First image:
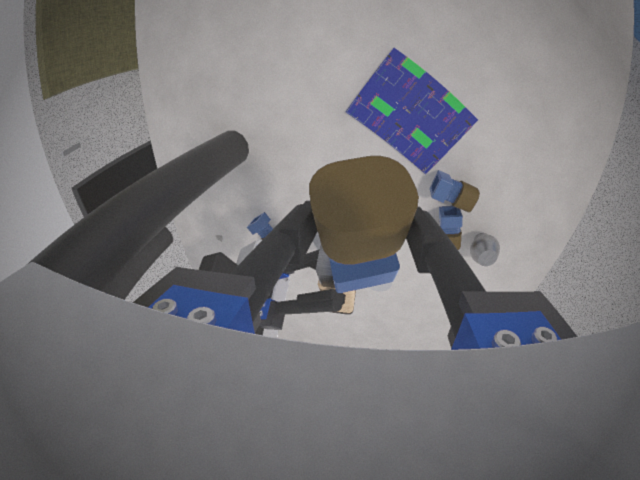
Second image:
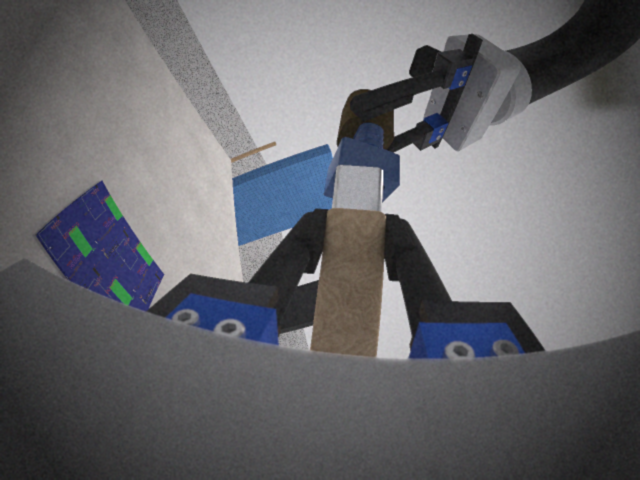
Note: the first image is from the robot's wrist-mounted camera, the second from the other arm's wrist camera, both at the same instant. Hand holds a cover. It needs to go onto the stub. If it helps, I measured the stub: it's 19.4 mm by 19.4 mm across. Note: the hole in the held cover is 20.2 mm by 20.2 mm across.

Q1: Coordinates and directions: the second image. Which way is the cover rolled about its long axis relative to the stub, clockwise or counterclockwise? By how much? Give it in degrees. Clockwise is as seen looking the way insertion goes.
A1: Counterclockwise, 19°
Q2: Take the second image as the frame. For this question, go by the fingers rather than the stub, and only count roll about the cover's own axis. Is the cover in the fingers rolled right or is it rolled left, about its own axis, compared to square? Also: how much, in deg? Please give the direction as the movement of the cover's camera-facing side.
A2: Right, 16°
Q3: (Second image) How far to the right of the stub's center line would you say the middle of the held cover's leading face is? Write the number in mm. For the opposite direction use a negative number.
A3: +1
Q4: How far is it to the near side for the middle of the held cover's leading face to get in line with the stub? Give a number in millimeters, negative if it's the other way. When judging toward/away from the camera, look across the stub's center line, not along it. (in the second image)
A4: +13
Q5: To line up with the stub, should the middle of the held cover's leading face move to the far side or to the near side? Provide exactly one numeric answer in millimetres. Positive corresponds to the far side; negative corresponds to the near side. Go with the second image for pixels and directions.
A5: -13
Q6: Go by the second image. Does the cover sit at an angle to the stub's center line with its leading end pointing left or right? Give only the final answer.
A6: Left
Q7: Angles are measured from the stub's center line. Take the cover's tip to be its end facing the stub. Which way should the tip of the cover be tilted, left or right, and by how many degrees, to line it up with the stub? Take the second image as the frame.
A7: Right, 2 degrees
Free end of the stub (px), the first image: x=335, y=259
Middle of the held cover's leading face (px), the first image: x=359, y=260
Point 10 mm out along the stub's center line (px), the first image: x=334, y=250
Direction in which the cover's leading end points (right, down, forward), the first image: [0.12, 0.45, 0.88]
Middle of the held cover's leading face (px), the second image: x=359, y=190
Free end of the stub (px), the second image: x=358, y=179
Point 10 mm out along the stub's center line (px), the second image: x=359, y=161
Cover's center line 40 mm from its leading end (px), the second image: x=365, y=132
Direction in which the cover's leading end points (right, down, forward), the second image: [-0.16, 0.93, -0.34]
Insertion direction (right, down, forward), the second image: [-0.12, 0.93, -0.34]
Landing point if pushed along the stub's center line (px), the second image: x=359, y=194
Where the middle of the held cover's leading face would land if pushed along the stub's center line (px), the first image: x=359, y=262
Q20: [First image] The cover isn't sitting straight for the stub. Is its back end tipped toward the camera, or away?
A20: Toward
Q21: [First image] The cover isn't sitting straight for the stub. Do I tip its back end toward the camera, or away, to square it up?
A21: Away
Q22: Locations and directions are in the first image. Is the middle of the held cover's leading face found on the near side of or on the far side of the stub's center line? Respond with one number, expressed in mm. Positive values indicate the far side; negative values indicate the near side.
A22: -3
